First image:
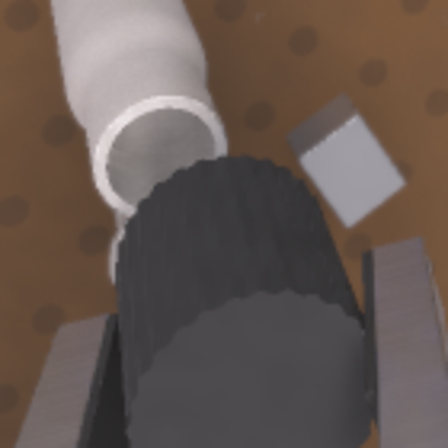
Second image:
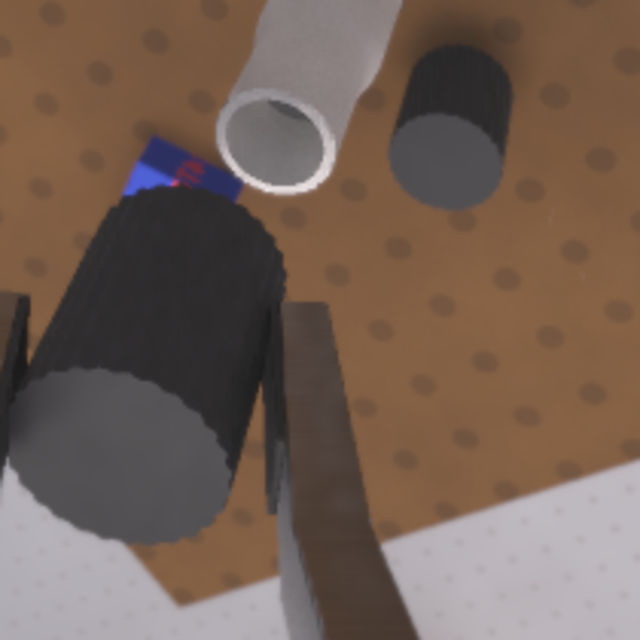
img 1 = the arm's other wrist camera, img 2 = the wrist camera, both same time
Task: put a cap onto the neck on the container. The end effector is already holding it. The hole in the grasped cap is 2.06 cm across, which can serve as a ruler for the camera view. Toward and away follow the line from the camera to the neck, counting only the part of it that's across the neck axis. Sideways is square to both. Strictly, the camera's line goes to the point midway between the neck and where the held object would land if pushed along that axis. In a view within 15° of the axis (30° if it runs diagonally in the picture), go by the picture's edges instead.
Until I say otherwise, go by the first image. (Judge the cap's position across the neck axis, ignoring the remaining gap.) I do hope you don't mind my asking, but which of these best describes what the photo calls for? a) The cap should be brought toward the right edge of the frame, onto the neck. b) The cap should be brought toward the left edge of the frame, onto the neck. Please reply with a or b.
b

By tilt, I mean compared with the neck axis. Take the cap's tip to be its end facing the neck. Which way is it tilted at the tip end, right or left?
right

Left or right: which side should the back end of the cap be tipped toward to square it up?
Right

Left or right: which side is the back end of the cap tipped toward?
Left
